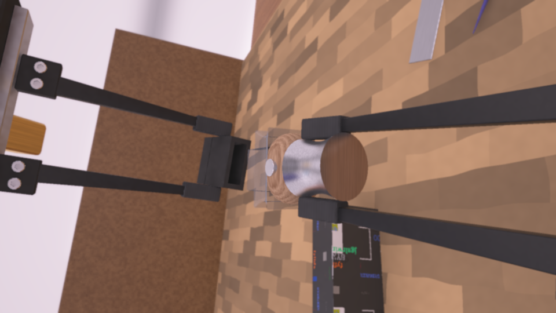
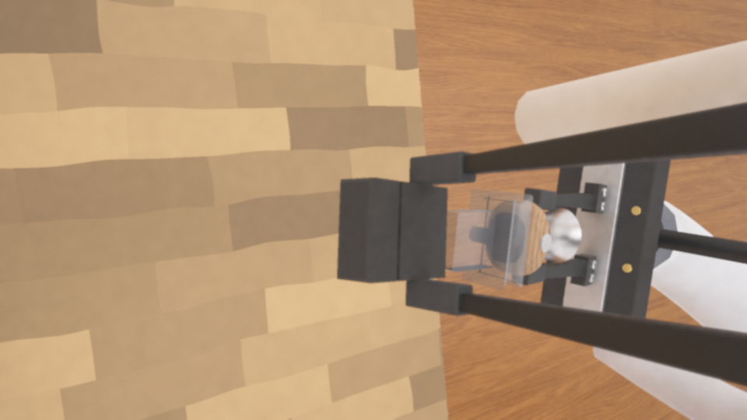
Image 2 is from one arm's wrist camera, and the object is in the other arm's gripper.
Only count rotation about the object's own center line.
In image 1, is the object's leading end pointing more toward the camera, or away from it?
away

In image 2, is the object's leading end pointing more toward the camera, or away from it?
toward
